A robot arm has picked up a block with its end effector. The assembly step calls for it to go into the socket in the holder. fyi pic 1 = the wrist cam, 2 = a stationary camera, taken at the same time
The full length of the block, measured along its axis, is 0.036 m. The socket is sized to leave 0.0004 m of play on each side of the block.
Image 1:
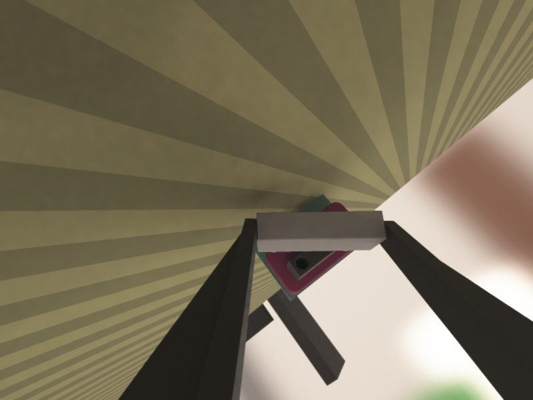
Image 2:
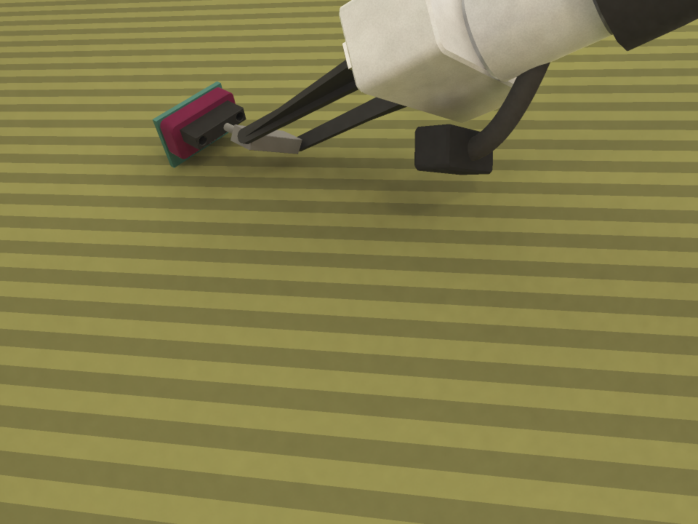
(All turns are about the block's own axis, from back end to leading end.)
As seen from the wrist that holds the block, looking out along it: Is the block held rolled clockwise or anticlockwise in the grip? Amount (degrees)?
2° anticlockwise
